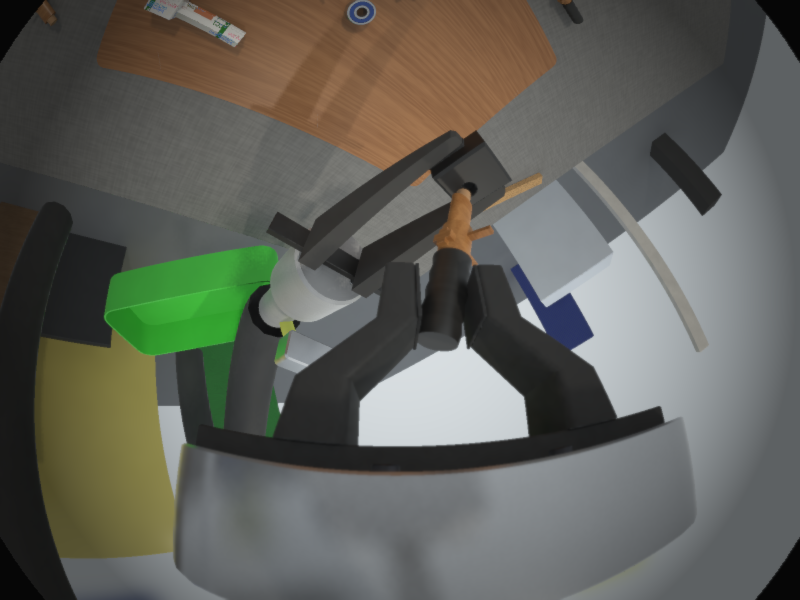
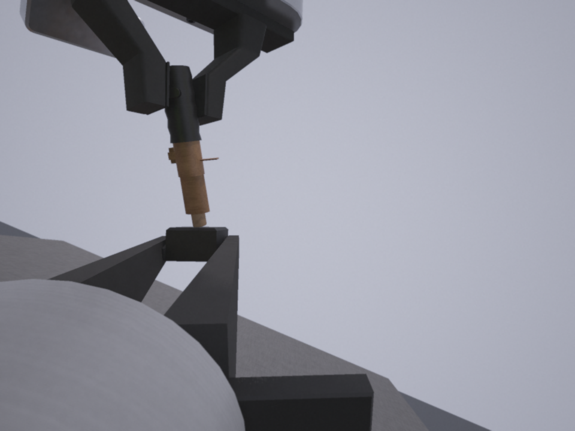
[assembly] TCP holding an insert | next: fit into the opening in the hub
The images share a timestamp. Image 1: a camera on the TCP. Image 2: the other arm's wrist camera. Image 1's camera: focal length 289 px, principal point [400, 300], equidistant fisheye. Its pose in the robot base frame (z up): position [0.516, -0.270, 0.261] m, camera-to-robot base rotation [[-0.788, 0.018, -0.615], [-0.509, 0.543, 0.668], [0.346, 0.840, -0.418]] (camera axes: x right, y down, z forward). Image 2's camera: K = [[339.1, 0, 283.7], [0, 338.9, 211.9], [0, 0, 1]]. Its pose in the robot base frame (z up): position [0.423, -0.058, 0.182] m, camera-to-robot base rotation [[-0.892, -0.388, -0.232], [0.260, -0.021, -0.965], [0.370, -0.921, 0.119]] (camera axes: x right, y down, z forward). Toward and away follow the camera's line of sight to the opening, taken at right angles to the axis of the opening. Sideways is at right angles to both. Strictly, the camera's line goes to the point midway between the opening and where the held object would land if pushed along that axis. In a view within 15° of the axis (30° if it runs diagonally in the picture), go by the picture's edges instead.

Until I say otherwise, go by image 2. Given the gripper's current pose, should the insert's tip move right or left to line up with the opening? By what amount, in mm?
1.1 mm right
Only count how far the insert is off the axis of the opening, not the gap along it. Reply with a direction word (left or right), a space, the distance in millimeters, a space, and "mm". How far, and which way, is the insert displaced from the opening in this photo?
left 1.1 mm
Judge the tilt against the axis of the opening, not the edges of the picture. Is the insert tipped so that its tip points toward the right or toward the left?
Its tip points toward the right.
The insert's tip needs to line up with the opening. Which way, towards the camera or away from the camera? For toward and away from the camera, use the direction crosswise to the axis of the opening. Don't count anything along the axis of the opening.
away
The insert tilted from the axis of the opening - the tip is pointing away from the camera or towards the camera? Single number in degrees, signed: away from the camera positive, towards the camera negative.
14.0
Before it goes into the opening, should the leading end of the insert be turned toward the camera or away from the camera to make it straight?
toward
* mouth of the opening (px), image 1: [468, 189]
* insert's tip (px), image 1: [463, 194]
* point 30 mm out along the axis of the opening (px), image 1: [485, 230]
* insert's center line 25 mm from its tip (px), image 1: [457, 231]
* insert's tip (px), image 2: [199, 225]
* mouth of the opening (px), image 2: [202, 227]
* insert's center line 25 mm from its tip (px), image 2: [191, 174]
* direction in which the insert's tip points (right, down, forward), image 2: [0.09, 0.96, 0.25]
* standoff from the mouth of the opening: 1.1 mm
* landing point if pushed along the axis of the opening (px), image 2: [199, 227]
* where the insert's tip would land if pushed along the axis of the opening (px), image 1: [462, 193]
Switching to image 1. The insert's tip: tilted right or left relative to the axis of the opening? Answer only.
right
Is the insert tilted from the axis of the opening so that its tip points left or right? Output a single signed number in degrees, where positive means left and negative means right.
-16.9
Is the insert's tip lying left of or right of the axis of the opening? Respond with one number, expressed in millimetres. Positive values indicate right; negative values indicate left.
-3.1
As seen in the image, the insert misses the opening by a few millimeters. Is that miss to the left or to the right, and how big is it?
To the left, 3.1 mm
